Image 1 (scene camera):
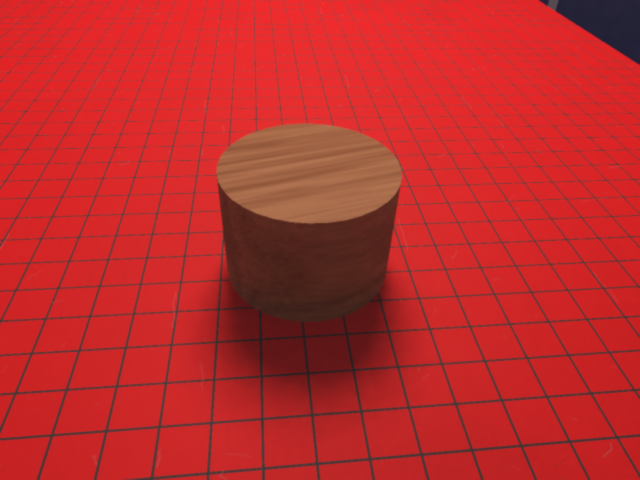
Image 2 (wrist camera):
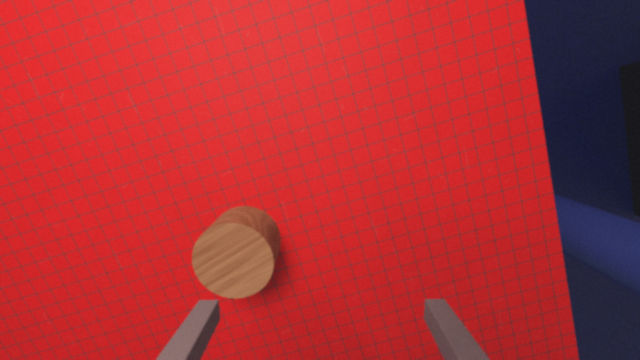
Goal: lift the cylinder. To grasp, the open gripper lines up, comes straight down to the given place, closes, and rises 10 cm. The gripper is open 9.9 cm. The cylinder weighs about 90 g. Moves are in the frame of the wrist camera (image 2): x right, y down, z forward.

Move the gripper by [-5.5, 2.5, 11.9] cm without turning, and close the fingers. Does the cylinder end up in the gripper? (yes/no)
no
